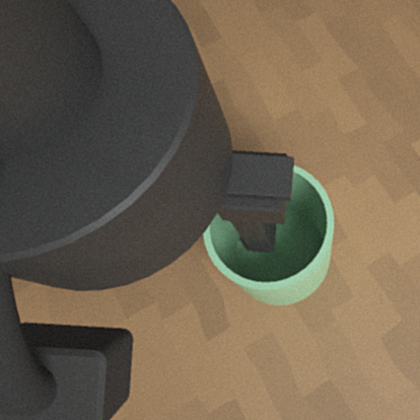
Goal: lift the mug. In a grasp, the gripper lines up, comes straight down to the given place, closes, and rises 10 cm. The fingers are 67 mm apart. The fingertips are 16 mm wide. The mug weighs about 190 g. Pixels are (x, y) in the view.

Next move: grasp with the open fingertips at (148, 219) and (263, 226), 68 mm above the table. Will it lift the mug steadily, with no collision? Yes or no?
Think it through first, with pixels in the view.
Way in: clear.
The fingers overlap it by 24 mm from their tips.
Width at the pads: 16 mm
Once gripped, the pads press on it about 10° from head-on.
Weight: about 190 g
Center of mass: (267, 238), 29 mm horizontally from the middle of where it's gripped
The pads can hold that.
Answer: Yes
